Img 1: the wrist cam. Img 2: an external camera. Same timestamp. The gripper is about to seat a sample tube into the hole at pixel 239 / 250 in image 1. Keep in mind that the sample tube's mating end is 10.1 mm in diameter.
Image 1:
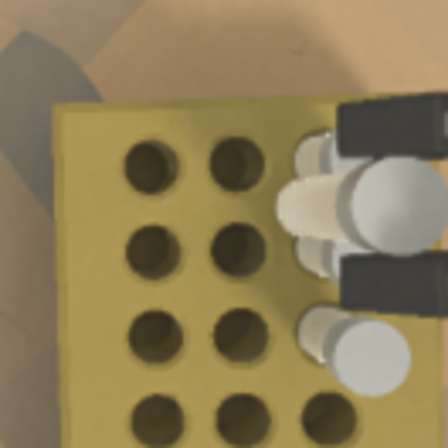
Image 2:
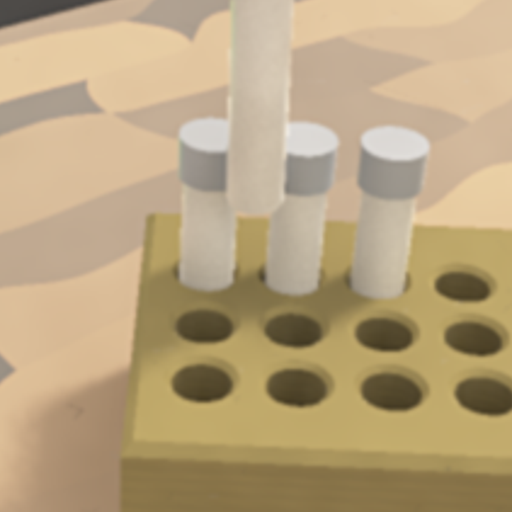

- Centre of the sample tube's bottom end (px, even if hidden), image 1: (305, 207)
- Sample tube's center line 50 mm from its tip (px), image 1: (395, 205)
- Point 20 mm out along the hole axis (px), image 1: (258, 257)
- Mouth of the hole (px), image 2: (294, 326)
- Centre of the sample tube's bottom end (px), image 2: (254, 201)
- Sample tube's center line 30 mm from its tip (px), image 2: (260, 45)
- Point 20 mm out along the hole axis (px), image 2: (302, 232)
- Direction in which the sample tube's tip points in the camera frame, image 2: [-0.02, 0.83, 0.56]
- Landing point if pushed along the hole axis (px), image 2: (248, 298)
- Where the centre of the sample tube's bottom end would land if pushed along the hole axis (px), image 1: (280, 205)

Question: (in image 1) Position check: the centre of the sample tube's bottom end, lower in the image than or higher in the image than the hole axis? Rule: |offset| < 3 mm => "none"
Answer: Higher

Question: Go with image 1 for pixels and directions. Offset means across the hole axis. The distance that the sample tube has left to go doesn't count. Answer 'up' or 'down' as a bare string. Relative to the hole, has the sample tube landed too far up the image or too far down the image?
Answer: up

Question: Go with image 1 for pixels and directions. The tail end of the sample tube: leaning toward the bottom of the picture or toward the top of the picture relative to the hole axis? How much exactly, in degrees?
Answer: Up, 1°

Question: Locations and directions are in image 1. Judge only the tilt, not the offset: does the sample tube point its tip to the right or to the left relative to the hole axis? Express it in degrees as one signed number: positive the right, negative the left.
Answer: 0

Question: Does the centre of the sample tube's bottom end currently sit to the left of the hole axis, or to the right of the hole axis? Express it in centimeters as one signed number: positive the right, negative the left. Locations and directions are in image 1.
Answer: +0.8
